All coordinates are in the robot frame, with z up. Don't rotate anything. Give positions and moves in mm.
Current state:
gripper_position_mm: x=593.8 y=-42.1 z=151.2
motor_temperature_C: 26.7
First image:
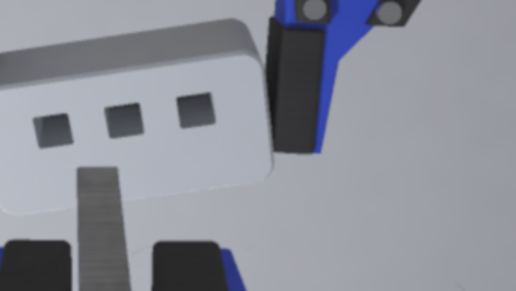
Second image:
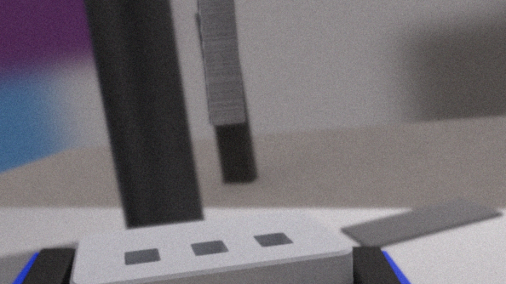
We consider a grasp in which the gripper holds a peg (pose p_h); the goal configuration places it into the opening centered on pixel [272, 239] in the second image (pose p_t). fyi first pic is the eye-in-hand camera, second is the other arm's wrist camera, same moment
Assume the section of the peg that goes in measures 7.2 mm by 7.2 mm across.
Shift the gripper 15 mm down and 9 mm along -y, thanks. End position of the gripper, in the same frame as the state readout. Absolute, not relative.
x=593.8 y=-51.1 z=136.2
